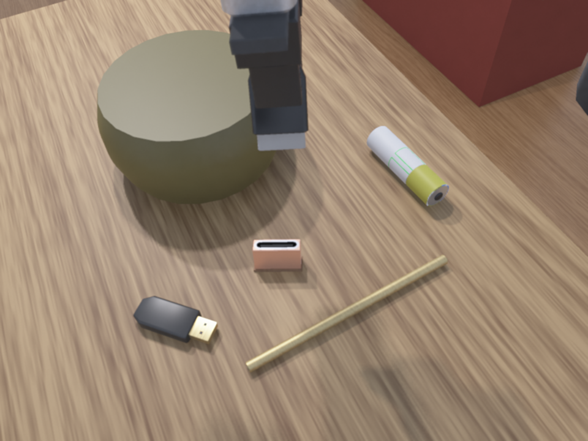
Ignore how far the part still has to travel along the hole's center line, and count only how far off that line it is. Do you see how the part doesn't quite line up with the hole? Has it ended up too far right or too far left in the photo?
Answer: It's ended up too far right.

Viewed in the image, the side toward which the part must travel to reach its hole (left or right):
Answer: Left

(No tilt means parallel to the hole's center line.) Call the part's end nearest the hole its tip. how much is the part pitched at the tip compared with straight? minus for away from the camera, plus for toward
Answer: +22°

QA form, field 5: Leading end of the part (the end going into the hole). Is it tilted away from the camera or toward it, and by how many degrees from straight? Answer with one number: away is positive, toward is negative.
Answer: -22°

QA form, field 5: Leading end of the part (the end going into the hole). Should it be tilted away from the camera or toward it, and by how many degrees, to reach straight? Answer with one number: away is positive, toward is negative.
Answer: 22°
